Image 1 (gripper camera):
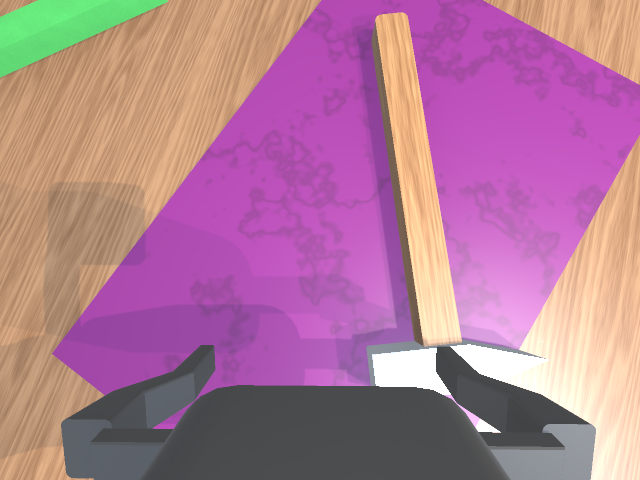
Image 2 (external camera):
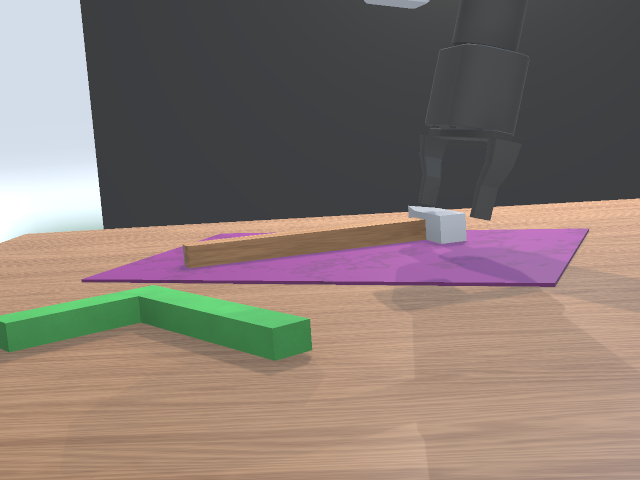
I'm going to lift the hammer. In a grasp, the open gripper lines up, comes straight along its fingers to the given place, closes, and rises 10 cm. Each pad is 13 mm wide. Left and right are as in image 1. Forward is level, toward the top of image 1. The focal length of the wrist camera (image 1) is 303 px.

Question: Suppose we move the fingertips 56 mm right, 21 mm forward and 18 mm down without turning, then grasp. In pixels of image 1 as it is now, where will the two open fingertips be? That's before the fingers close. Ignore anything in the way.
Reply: [333, 309] and [527, 309]

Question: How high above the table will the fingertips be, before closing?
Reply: 9 mm

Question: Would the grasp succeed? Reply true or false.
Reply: true

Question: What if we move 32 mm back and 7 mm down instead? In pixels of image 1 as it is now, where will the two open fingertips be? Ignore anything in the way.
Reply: [217, 424] and [434, 426]

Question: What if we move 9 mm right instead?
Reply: [234, 358] and [456, 359]

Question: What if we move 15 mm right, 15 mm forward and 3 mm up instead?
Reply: [247, 325] and [469, 326]

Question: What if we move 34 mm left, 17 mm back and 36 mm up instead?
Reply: [74, 435] and [375, 438]
